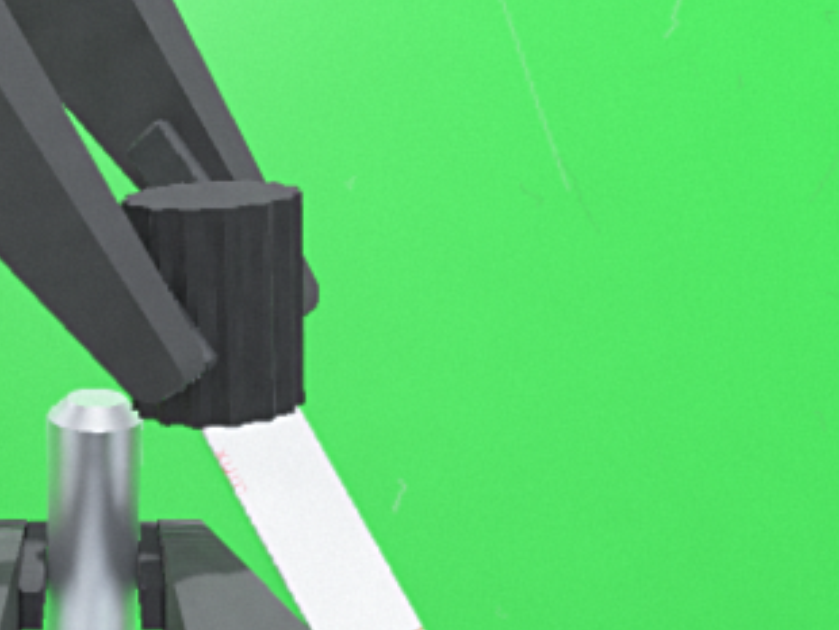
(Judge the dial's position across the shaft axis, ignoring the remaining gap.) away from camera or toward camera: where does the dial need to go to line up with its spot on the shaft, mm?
away from camera, 6 mm
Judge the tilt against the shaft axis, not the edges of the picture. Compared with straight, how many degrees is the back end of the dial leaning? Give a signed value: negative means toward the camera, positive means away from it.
+3°
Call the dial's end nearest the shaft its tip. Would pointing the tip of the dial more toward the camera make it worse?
Yes
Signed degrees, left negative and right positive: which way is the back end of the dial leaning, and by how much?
-5°
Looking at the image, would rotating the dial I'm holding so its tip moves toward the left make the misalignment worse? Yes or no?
No
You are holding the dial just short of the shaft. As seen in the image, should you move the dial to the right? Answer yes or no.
No
